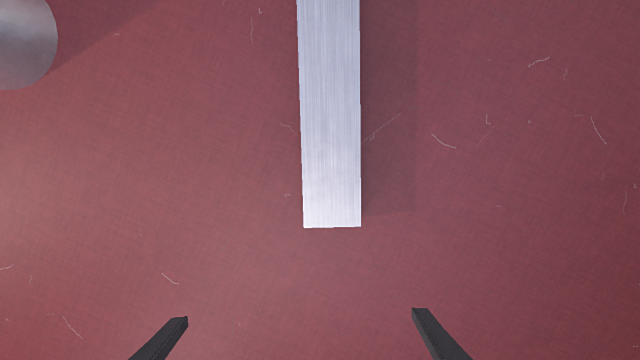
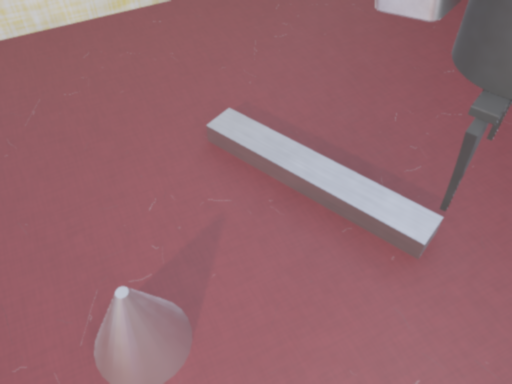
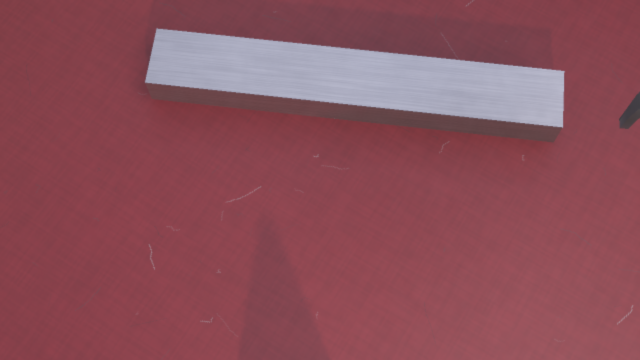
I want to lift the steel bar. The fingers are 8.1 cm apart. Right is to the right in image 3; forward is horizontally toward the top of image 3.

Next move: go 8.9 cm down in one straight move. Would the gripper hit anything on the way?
No
